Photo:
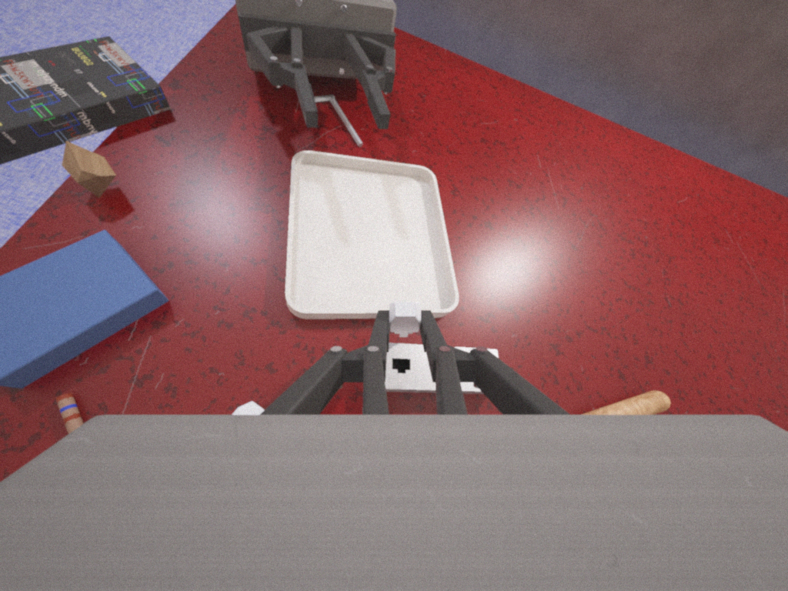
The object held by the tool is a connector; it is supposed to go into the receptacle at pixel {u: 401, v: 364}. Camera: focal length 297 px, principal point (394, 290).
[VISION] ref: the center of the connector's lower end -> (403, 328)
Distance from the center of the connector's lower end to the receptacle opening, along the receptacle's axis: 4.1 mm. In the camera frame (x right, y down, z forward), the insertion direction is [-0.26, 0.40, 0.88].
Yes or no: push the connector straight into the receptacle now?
No. Tilt the connector's back end 15° to the right, pivoting on its leading end. Shift the connector 22 mm toward the bottom of the picture. Then guide it straight in.
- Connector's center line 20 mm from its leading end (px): (404, 319)
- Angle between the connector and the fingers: 39°
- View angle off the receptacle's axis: 19°
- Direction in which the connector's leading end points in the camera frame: [0.00, 0.40, 0.92]
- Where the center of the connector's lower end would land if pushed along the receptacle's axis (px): (401, 330)
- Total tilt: 15°
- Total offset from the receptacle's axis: 22 mm
